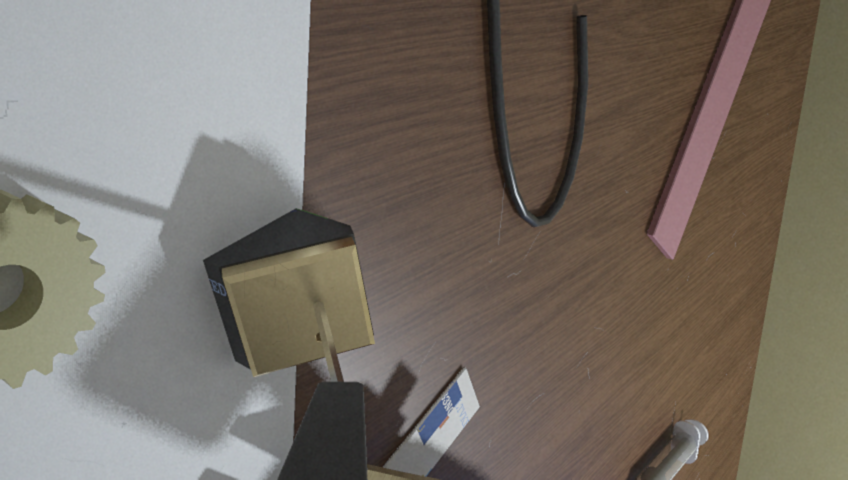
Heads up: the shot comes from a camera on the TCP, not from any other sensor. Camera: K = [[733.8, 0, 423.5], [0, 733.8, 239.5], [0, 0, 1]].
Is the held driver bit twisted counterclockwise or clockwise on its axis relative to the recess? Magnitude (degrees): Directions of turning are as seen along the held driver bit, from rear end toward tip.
counterclockwise, 2 degrees
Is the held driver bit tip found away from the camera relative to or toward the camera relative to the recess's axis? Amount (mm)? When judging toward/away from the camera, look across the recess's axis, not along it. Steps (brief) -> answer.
Tip at (318, 306), recess at (322, 336)
Gap along the axis ≈ 0.2 mm
Pushed straight in, it lands at (318, 305)
Its miss has a component of 31.0 px toward the camera
Scale that way ≈ 3.29 px/mm
Offset = 31.0 / 3.29 = 9.4 mm
Answer: toward, 9.4 mm
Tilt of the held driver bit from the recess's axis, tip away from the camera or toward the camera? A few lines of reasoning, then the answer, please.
If it were straight, the held driver bit would be seen about 33° from end-on
It's seen about 30° from end-on
Its rear end leans 33 - 30 = 3° toward the camera, so its tip points away from the camera
Answer: away
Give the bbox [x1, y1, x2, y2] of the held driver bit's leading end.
[313, 301, 324, 310]
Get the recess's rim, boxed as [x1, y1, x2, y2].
[315, 331, 328, 342]
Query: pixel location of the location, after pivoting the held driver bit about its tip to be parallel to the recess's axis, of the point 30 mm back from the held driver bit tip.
(339, 378)
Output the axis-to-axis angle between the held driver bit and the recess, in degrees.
2 degrees
